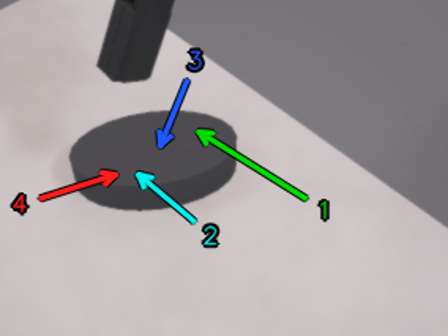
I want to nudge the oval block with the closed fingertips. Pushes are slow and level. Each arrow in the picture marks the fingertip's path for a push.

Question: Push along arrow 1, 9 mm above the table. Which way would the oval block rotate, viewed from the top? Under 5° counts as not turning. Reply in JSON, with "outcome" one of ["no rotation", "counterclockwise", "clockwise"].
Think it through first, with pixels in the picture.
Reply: The push goes from [305, 198] to [198, 131].
In the picture, it goes mostly left.
The center of mass is at [155, 159].
The push's line passes above the center of mass.
Pushing left, above the center of mass, turns it counterclockwise.
Answer: {"outcome": "counterclockwise"}
